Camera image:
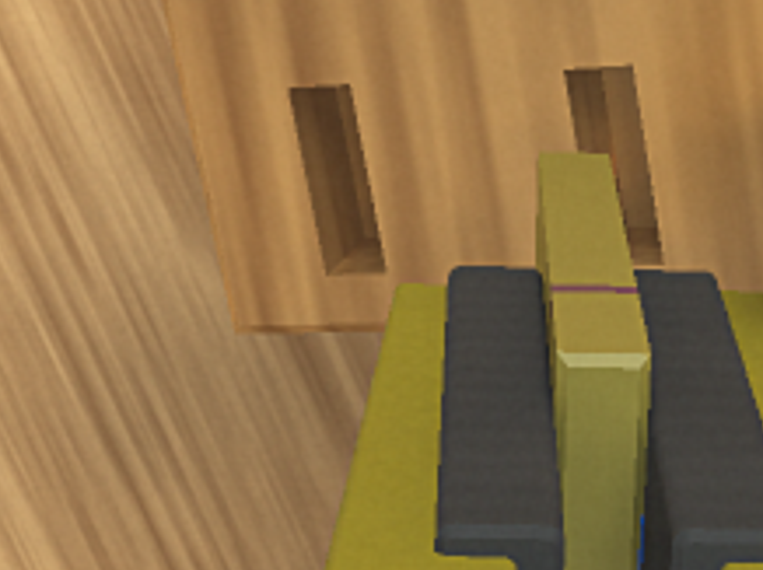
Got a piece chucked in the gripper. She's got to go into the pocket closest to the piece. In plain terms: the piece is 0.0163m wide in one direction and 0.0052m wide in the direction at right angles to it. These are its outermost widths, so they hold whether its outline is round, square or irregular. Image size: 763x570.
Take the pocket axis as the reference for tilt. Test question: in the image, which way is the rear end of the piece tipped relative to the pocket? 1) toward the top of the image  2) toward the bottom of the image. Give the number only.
1
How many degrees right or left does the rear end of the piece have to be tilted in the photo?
19.7° left.
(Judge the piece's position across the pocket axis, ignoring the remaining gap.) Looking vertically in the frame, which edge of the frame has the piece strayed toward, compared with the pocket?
The bottom edge
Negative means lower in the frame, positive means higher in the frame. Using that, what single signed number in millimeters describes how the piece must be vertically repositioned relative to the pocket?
+2.2 mm
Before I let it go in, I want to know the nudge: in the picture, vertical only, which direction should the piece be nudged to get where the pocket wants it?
Up
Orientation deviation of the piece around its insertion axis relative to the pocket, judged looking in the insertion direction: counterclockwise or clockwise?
clockwise
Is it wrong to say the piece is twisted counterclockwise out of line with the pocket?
Yes
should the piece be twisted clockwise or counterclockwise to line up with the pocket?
counterclockwise
